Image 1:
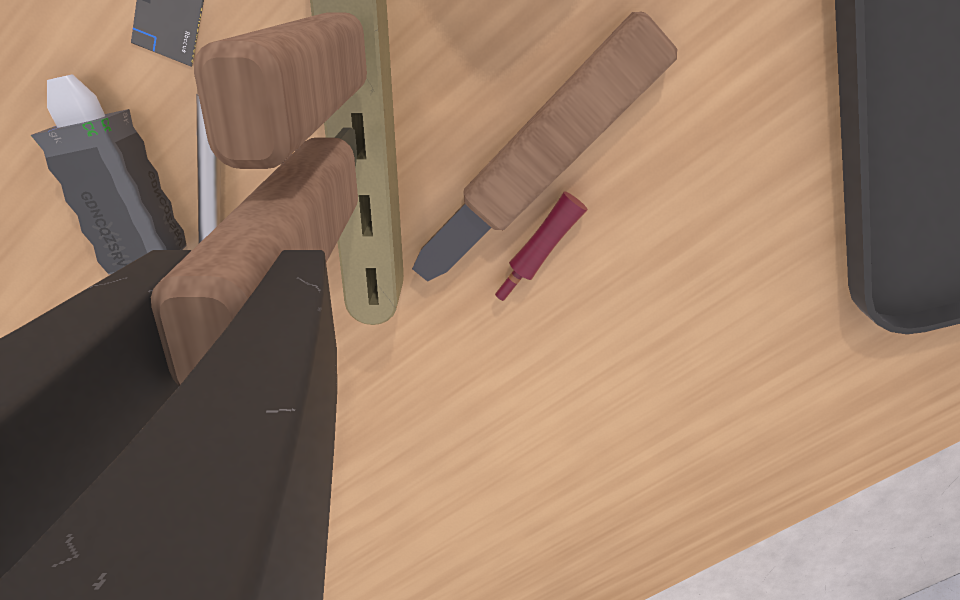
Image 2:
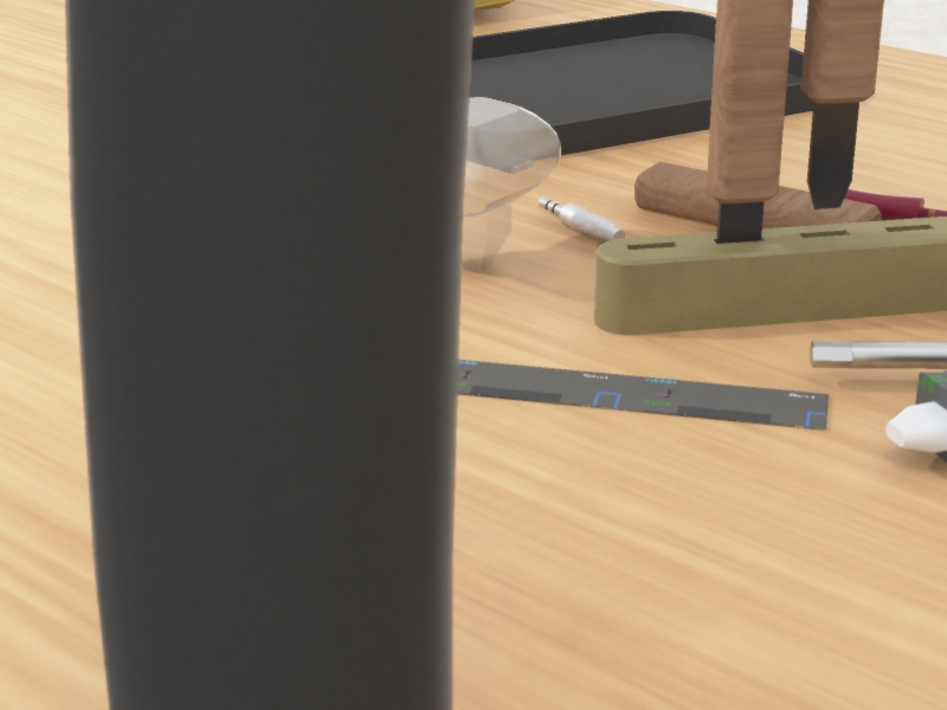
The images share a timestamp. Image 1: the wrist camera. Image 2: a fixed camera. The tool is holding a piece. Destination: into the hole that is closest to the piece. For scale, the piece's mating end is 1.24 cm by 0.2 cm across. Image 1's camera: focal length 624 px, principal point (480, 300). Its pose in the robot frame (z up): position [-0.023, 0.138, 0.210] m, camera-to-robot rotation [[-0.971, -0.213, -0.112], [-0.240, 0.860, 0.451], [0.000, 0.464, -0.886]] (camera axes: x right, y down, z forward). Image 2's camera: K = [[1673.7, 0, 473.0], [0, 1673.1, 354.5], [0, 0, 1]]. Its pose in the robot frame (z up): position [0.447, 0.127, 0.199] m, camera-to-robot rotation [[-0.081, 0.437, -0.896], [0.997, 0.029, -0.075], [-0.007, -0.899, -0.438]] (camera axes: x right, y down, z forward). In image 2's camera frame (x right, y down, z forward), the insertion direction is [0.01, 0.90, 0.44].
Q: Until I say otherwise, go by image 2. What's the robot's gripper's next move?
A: It's lined up and straight, so guide it straight in.
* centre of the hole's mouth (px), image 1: (358, 136)
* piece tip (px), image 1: (354, 143)
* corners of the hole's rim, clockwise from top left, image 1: (350, 112), (362, 112), (366, 159), (355, 159)
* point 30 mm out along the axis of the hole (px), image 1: (338, 163)
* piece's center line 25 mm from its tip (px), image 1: (336, 167)
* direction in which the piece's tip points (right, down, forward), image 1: [0.00, -0.46, 0.89]
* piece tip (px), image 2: (826, 208)
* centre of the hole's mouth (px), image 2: (824, 234)
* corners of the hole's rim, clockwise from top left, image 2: (798, 233), (845, 230), (850, 234), (803, 237)
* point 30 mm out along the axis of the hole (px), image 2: (833, 132)
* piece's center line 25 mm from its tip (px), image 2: (834, 122)
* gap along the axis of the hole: 7.8 mm
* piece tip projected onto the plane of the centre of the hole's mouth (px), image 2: (824, 233)
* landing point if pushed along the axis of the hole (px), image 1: (359, 136)
